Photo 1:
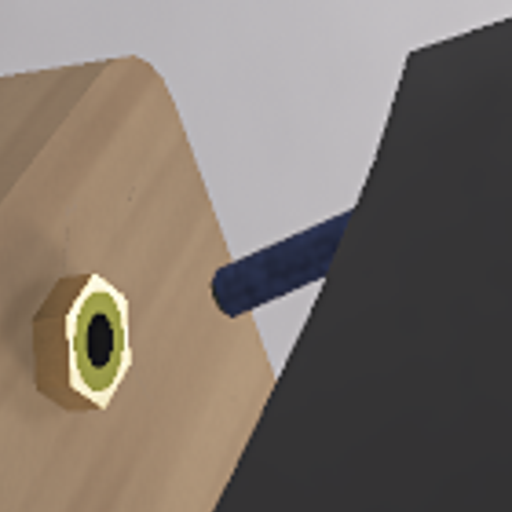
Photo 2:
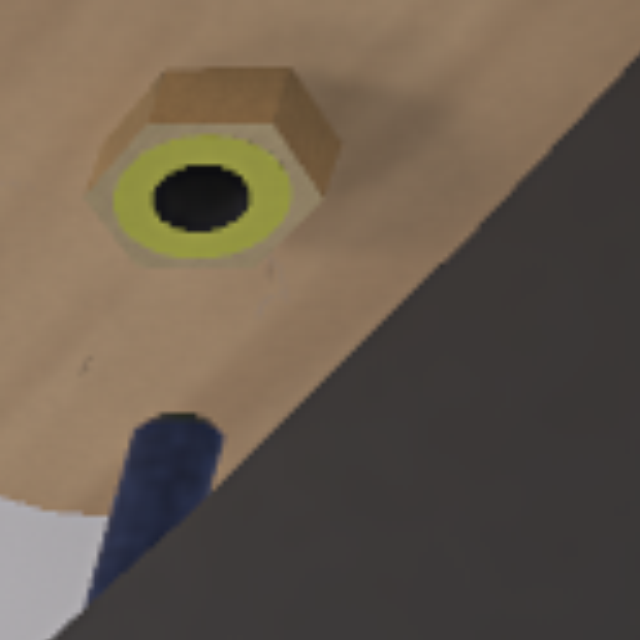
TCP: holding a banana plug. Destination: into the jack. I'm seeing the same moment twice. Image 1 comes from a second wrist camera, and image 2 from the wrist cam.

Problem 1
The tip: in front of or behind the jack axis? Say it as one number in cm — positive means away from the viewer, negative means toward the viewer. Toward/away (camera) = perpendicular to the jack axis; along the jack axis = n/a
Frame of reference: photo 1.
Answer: -0.14

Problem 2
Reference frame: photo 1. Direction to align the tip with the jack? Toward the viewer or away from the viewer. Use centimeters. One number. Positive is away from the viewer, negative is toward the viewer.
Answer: +0.14

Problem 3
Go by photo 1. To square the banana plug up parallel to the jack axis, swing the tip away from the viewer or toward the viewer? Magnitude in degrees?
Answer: Away, 6.8°

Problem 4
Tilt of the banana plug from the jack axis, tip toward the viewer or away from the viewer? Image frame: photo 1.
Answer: Toward
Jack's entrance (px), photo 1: (99,340)
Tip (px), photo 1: (219,296)
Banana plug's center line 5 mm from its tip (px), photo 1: (275,271)
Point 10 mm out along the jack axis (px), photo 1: (208,328)
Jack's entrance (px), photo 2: (200,198)
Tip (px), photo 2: (181,424)
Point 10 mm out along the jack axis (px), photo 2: (142,368)
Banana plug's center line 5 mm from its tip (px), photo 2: (152,529)
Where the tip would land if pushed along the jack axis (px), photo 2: (249,222)
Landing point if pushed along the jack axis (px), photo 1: (89,311)
